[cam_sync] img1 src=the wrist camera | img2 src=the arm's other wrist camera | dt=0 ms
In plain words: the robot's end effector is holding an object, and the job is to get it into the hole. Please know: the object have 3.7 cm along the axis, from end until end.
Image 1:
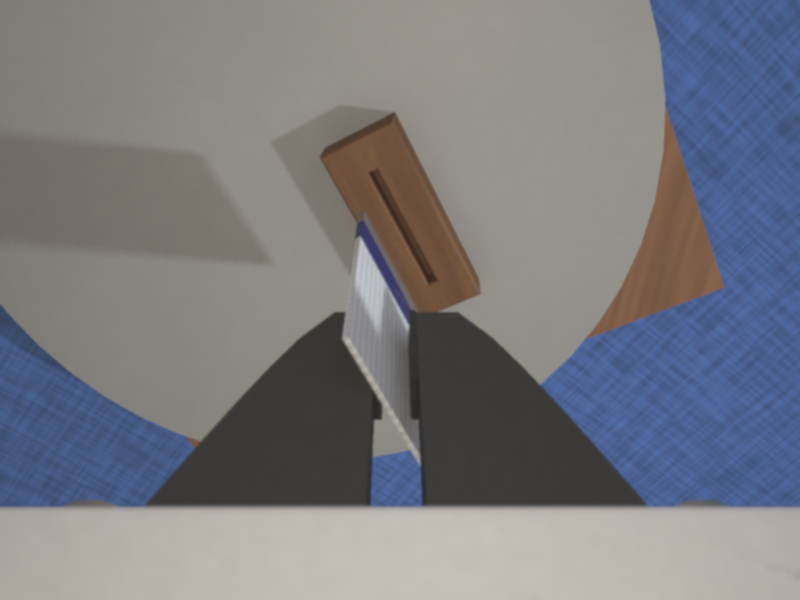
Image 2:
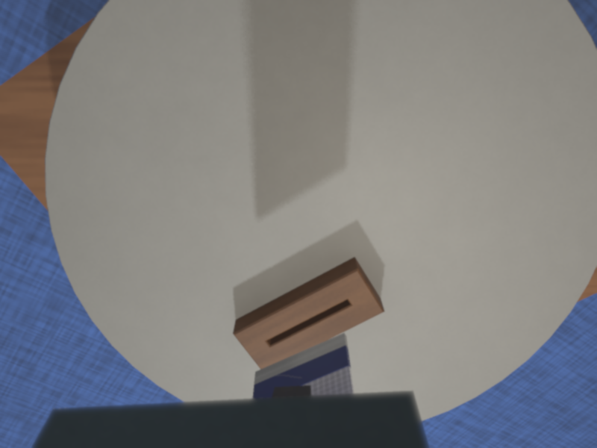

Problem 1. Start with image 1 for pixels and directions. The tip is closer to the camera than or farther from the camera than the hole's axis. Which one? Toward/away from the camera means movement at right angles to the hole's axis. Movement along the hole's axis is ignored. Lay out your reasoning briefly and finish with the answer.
Image 1: tip at [393, 271], hole at [403, 229]
Image 2: tip at [299, 354], hole at [308, 323]
Let g be the gap along the axis, d the offset away from image 1's camera, and s the offset to the right in image 1
s ≈ -0.5 mm
In image 1 it looks 7.0 mm out along the axis: 0.38 g + 0.93 d + 0.01 s = 7.0
In image 2 it looks 6.7 mm out along the axis: 0.56 g - 0.1 d + 0.82 s = 6.7
Solving: g = 13.1 mm, d = 2.2 mm
Answer: Farther
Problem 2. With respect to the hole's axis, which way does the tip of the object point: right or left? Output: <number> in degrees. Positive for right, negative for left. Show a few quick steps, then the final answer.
Tip at [393, 271]
30 mm back along its center line: [392, 379]
If it were straight, that would be at [375, 378]
The difference has a component of 16.6 px right
At about 8.23 px/mm, that's 16.6 / 8.23 = 2.0 mm
Its rear end leans asin(2.0 / 30) = 4° that way, so its tip points left
Answer: -4
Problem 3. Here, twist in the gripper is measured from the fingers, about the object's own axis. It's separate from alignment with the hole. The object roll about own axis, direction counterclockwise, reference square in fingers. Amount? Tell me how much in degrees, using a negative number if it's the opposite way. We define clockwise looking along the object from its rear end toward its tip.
26
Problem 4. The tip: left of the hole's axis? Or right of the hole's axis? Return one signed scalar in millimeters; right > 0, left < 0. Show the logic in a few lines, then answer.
Tip at [393, 271], hole at [403, 229]
Gap along the axis ≈ 13.0 mm
Pushed straight in, it lands at [398, 240]
Its miss has a component of 3.1 px left
Scale that way ≈ 5.6 px/mm
Offset = 3.1 / 5.6 = 0.6 mm
Answer: -0.6
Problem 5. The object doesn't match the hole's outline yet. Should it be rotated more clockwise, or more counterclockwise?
It should be rotated more counterclockwise.
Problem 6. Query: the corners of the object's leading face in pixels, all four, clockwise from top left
[358, 213], [364, 210], [425, 325], [419, 327]
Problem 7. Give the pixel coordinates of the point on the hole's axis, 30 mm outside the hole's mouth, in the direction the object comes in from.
[390, 311]
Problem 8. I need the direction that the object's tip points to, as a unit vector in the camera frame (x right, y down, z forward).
[0.00, -0.48, 0.88]
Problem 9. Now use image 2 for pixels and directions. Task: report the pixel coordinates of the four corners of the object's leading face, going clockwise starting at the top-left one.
[255, 371], [344, 332], [346, 336], [257, 374]
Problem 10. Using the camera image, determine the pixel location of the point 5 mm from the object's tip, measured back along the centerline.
[300, 370]
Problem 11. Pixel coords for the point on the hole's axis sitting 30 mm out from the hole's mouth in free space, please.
[311, 413]
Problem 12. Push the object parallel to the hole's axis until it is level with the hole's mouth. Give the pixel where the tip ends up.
[299, 321]
